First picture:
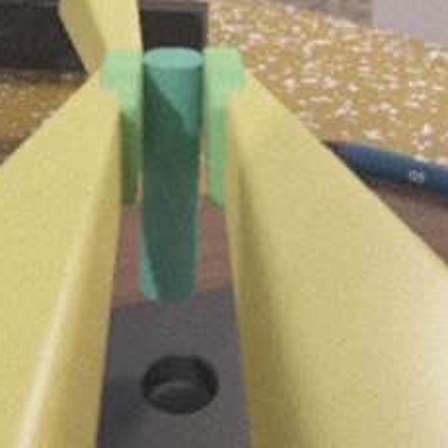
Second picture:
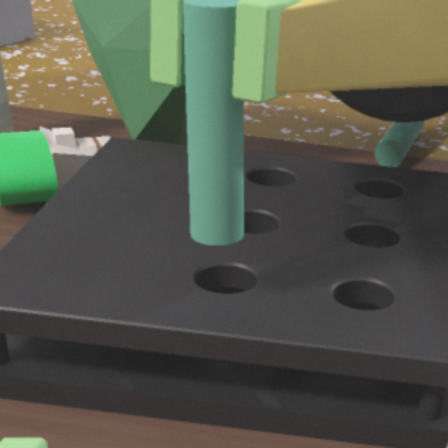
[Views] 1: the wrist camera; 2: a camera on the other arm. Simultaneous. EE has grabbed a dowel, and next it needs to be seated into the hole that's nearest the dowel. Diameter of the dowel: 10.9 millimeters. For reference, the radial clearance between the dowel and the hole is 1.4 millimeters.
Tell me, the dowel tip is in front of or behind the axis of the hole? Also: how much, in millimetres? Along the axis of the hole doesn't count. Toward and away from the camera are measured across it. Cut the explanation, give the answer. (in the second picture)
in front, 8 mm
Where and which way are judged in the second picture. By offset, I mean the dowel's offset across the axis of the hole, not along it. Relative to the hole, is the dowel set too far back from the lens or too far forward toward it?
Too far forward toward the lens, 8 mm.
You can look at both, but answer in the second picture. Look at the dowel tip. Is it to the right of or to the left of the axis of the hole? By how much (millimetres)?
left, 2 mm
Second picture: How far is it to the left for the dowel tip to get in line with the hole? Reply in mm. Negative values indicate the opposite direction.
-2
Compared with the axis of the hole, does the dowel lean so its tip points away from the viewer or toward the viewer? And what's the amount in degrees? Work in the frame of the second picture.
toward, 1°
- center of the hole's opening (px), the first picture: (179, 381)
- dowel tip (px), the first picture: (167, 282)
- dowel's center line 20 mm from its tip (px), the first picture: (170, 187)
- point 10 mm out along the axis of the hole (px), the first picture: (179, 333)
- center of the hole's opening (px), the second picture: (226, 277)
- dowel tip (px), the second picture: (217, 234)
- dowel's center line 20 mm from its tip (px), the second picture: (215, 139)
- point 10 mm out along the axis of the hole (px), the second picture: (226, 236)
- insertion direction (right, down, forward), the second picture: [-0.07, 0.83, 0.55]
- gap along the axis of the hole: 15 mm
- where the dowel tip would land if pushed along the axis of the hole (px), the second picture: (217, 295)
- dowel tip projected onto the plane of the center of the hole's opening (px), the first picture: (168, 348)
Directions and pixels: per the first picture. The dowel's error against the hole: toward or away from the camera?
Away
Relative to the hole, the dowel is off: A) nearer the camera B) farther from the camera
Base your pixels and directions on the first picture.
B
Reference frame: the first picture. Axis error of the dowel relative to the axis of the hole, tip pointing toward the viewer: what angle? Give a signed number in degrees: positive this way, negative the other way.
-1
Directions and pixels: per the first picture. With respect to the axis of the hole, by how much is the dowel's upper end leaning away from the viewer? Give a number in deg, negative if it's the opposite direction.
-1
